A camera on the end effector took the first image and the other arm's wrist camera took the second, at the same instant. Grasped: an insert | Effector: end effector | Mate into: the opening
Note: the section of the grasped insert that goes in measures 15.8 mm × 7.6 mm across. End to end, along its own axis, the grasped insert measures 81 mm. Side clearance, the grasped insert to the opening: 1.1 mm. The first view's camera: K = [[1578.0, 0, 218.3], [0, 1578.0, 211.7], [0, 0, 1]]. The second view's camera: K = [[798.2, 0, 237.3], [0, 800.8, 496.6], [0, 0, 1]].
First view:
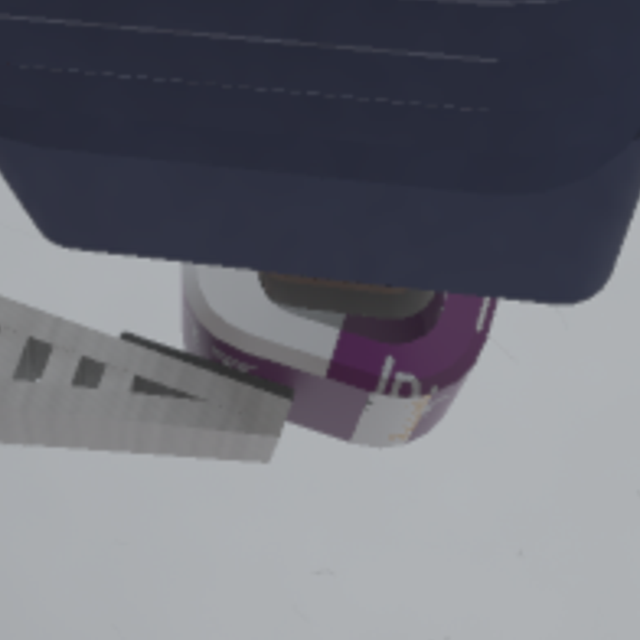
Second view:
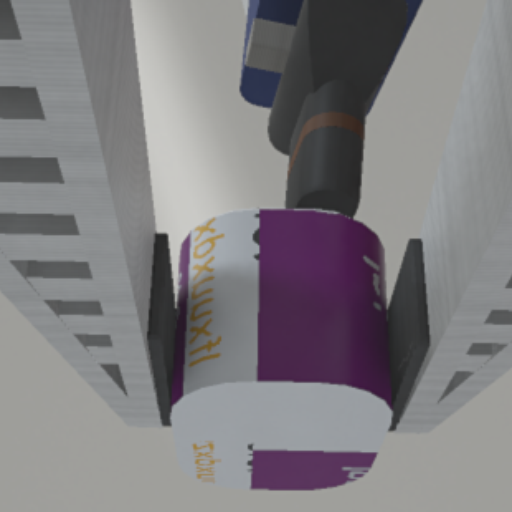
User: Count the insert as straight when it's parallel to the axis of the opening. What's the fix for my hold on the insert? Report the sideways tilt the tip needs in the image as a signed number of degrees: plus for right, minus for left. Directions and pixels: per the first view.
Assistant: -7°
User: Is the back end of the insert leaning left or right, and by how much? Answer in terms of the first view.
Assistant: Left, 7°
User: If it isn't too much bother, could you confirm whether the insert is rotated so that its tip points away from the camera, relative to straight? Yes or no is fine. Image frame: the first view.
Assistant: Yes
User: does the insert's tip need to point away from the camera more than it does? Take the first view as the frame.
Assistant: no
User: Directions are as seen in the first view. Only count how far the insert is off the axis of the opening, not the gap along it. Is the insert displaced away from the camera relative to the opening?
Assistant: No
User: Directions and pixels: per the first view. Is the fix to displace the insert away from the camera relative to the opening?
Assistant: Yes
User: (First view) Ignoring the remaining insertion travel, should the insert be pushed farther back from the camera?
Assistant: Yes.
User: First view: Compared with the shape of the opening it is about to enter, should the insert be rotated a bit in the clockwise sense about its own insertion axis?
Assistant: Yes
